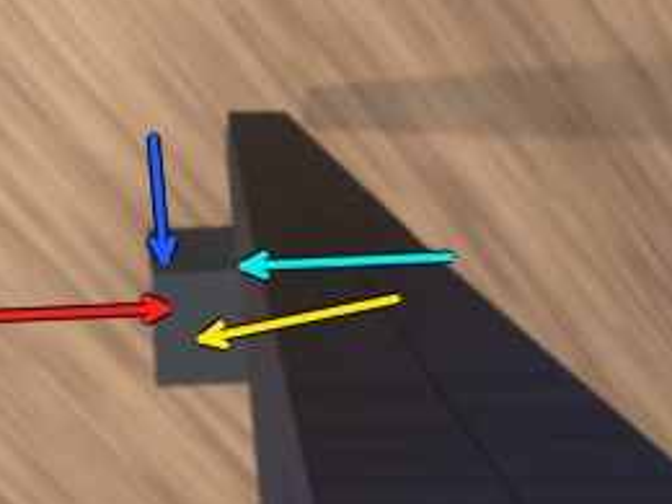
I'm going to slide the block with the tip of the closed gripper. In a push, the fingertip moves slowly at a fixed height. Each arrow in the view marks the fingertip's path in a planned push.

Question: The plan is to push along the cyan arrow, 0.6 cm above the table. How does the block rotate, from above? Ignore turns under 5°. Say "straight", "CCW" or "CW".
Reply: CCW
